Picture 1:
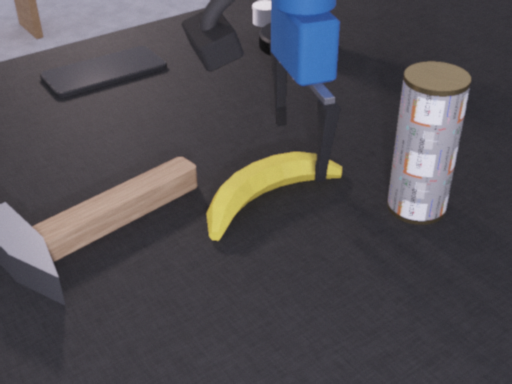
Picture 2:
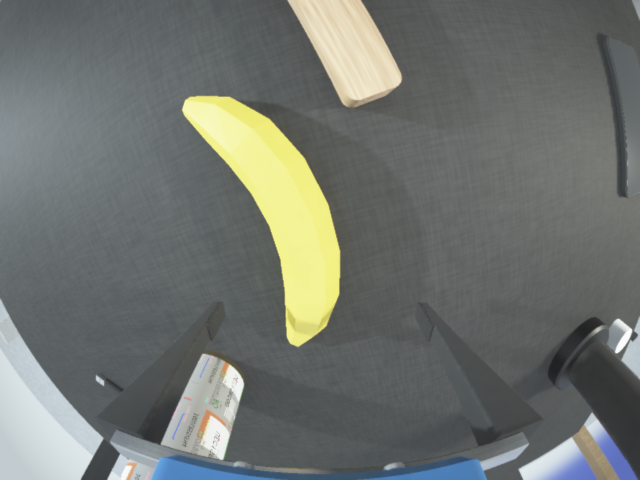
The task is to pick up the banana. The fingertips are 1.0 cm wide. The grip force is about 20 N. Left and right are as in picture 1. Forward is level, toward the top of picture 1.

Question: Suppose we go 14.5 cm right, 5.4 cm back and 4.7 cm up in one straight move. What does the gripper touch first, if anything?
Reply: The can
